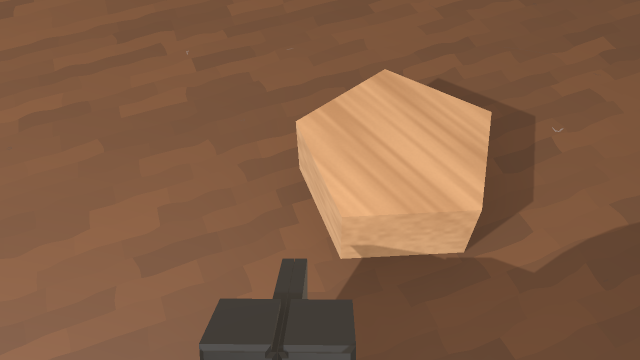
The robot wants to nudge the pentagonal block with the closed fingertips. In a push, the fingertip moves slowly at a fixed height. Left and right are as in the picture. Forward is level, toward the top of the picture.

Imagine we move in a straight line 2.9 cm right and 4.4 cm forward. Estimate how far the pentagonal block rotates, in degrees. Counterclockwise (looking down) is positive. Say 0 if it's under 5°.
0

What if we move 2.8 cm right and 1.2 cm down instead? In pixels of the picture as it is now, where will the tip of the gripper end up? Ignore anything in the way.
(394, 310)

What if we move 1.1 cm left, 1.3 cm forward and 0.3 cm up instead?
(258, 246)
